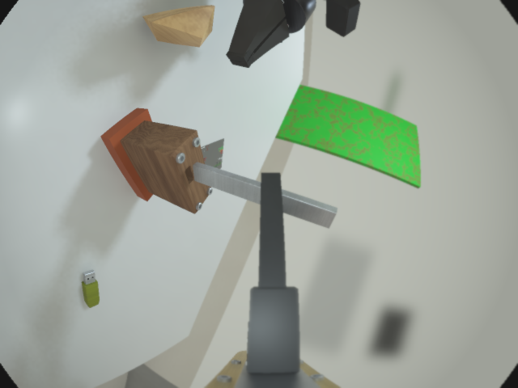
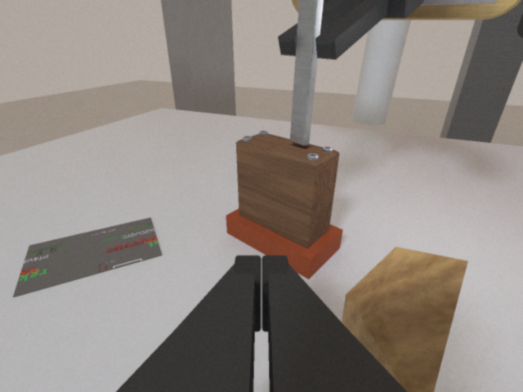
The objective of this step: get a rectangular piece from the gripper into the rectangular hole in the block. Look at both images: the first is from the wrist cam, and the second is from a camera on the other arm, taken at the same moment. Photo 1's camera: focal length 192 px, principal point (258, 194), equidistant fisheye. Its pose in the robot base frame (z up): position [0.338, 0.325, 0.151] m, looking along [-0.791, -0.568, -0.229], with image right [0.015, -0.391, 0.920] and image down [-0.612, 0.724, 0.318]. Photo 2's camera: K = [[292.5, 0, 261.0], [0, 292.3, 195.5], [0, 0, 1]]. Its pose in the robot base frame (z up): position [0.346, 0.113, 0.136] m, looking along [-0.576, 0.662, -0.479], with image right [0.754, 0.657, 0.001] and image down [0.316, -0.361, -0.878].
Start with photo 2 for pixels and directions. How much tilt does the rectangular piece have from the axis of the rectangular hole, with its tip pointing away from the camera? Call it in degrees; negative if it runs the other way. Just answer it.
0
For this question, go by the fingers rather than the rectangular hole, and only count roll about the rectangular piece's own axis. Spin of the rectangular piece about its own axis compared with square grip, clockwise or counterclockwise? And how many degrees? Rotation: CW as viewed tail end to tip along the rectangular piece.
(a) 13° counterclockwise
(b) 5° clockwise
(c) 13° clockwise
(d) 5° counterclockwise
c
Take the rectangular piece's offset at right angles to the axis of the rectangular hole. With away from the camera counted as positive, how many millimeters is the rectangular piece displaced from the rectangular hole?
-3.7 mm
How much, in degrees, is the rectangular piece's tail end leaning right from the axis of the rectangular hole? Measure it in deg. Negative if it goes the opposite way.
1
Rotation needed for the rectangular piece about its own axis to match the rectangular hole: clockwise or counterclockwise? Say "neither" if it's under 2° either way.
counterclockwise
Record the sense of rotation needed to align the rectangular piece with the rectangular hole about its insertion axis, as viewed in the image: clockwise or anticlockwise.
anticlockwise
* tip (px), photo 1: (196, 171)
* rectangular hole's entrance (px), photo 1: (189, 175)
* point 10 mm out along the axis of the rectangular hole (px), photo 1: (201, 179)
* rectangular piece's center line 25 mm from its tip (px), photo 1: (227, 182)
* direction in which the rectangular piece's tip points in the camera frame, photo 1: [-0.92, -0.31, 0.24]
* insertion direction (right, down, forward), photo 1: [-0.92, -0.32, 0.23]
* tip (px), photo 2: (299, 141)
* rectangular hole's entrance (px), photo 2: (299, 145)
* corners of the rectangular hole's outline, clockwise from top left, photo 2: (288, 144), (293, 142), (310, 146), (305, 148)
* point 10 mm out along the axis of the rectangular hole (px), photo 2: (300, 130)
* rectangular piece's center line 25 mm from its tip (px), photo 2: (302, 99)
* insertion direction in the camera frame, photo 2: [0.00, 0.88, 0.48]
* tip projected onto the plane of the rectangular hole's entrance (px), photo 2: (298, 147)
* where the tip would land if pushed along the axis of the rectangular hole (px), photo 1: (191, 170)
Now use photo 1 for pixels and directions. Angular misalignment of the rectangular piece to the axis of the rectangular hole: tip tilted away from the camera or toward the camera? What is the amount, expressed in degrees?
1° away
